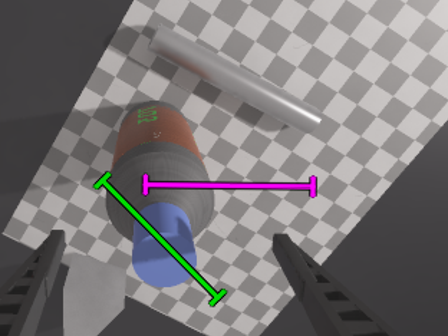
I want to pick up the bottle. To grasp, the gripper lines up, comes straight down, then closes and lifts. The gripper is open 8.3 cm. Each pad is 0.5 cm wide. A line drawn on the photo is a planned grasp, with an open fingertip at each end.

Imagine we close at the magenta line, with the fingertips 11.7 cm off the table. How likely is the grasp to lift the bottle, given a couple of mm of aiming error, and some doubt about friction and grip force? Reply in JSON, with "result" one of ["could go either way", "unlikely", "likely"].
{"result": "unlikely"}
